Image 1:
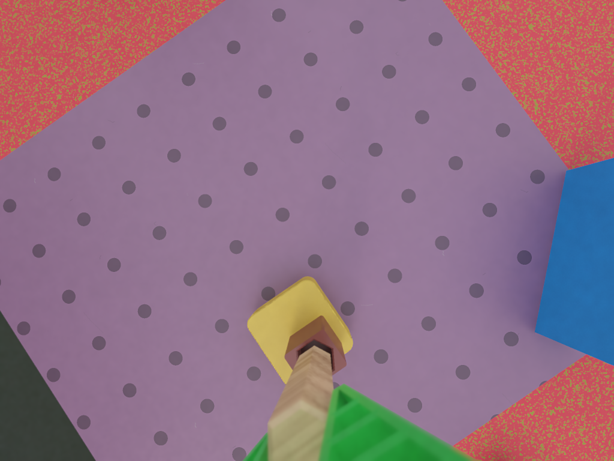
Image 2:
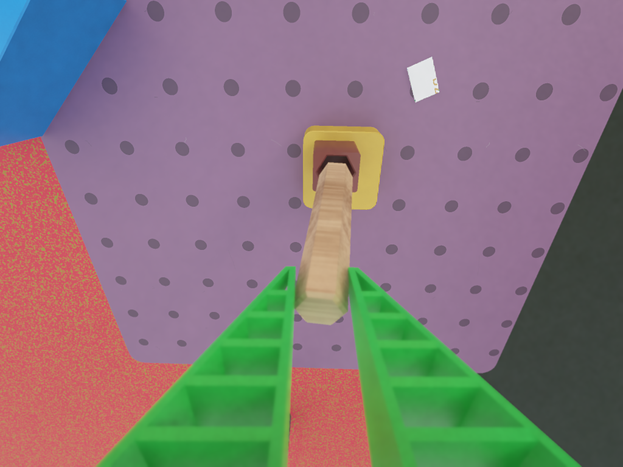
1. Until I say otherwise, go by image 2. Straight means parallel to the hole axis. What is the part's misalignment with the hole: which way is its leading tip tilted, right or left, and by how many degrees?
Right, 7 degrees
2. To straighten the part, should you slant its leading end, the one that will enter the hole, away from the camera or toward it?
away
